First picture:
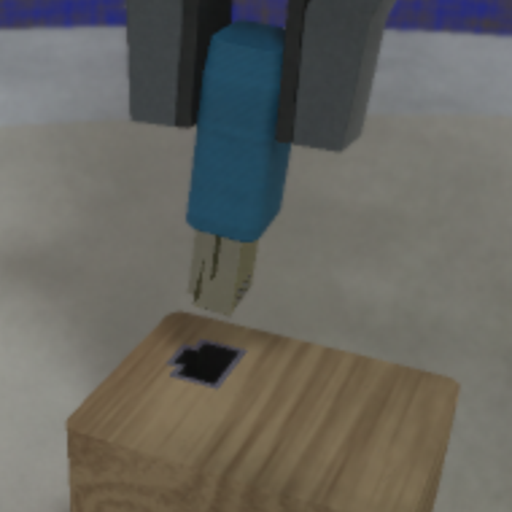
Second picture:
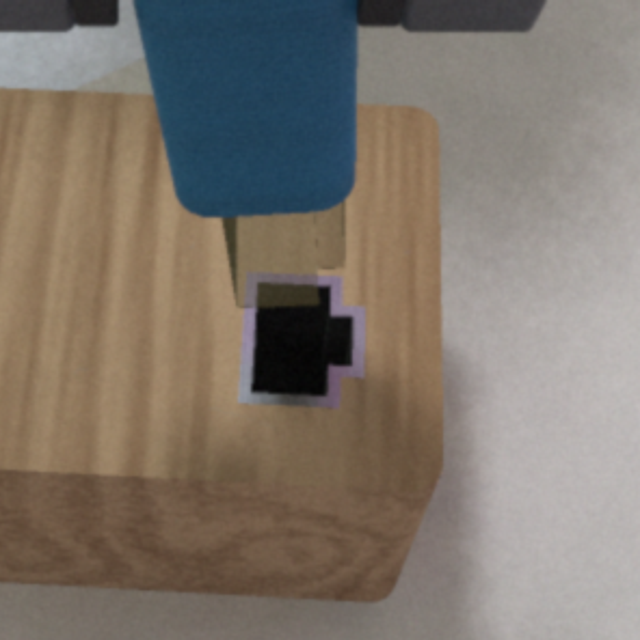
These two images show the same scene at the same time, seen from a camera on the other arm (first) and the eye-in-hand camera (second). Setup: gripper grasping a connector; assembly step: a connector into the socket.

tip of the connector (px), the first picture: (222, 296)
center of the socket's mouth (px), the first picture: (209, 363)
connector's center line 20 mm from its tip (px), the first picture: (238, 189)
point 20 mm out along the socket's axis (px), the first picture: (213, 262)
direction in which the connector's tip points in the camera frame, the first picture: [-0.08, 0.83, 0.55]
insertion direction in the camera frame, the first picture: [0.00, 0.85, 0.52]
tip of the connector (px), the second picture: (276, 248)
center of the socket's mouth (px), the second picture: (291, 338)
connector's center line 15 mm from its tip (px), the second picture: (264, 120)
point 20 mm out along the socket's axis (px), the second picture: (303, 203)
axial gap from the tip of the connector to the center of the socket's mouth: 13.9 mm
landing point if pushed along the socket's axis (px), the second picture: (271, 337)
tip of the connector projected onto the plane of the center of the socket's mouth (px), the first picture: (218, 365)
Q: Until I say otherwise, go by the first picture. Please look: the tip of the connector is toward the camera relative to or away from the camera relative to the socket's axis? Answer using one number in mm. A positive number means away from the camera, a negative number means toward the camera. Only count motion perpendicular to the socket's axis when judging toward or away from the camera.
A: -0.7
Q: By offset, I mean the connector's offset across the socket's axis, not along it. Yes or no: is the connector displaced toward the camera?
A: Yes
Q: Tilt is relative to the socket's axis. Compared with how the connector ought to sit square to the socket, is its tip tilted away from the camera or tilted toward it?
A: Away from the camera
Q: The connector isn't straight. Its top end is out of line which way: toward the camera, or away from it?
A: toward
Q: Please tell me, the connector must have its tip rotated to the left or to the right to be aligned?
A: To the right.
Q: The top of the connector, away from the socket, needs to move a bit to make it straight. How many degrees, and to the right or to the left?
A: 4.9° to the left
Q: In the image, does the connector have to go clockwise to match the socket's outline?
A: Yes.
